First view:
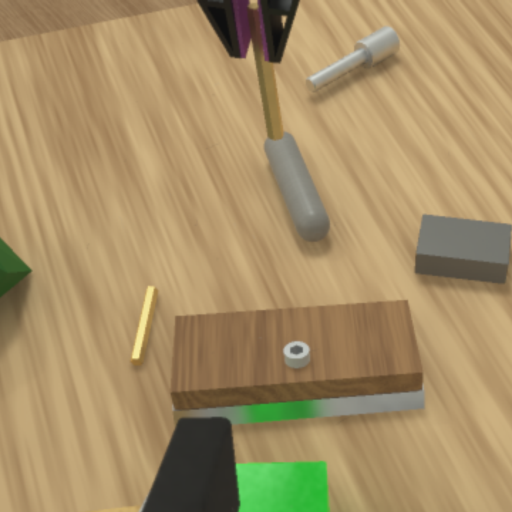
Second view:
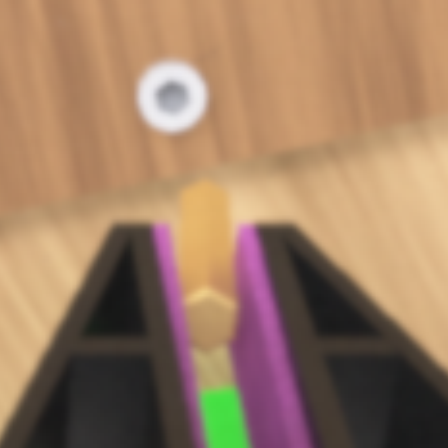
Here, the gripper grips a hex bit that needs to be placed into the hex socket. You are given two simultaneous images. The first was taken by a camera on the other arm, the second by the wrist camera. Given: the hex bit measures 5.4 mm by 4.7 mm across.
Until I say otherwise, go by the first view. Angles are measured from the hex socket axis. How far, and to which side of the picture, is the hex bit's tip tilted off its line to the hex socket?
3° to the right

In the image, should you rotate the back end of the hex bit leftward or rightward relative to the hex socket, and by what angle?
Rightward, 3°

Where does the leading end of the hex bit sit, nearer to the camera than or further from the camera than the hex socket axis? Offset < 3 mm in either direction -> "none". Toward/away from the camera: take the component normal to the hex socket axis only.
further

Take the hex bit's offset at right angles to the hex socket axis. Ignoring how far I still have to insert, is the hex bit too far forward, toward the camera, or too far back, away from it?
It's too far back.

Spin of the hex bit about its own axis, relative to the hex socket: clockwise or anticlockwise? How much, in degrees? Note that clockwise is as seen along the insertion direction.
clockwise, 14°

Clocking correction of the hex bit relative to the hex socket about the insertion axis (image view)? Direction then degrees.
CCW 14 deg
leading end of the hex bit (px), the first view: (276,137)
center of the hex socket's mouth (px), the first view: (296,350)
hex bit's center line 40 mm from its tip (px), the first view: (255,9)
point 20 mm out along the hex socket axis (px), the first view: (292,310)
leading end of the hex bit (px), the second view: (204,204)
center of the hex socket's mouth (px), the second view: (172,97)
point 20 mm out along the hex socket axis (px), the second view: (179,122)
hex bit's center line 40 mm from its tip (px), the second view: (206,318)
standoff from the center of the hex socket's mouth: 88 mm
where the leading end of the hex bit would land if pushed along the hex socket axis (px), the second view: (165,67)
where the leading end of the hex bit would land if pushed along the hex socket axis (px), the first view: (295,342)

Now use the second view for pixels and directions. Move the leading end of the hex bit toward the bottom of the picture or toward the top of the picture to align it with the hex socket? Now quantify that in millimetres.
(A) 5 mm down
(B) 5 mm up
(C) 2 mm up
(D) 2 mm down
A

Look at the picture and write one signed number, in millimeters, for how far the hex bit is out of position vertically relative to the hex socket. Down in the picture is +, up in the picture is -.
-5 mm
